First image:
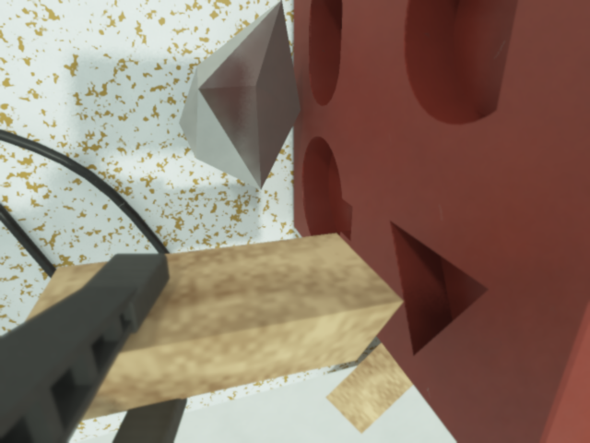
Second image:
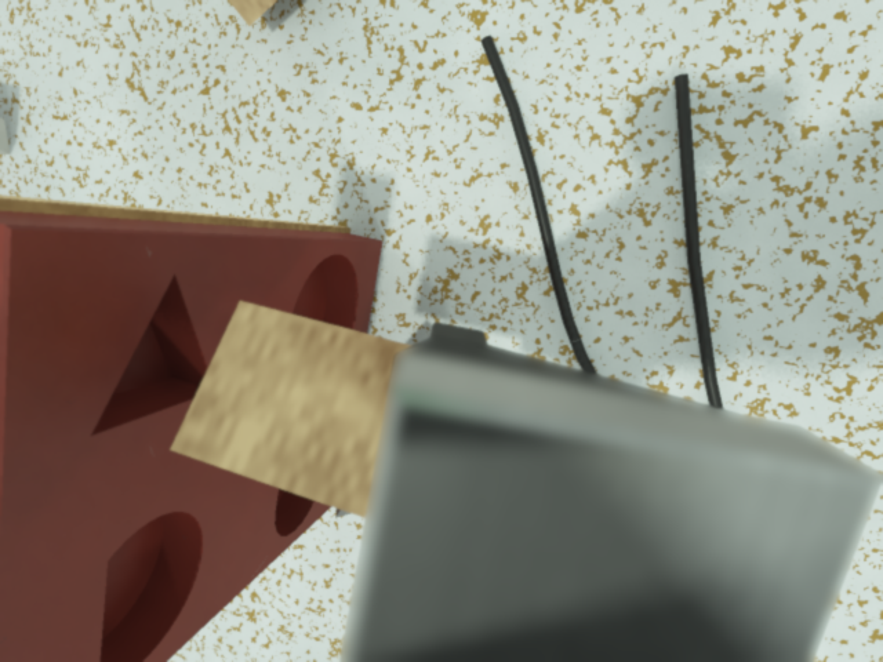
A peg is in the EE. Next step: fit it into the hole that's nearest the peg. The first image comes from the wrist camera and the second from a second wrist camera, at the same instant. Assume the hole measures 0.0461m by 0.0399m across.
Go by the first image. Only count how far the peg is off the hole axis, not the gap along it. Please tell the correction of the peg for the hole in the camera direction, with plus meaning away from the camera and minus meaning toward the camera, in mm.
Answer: -0.6 mm
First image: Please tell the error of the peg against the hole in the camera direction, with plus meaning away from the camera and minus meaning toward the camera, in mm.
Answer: +0.6 mm
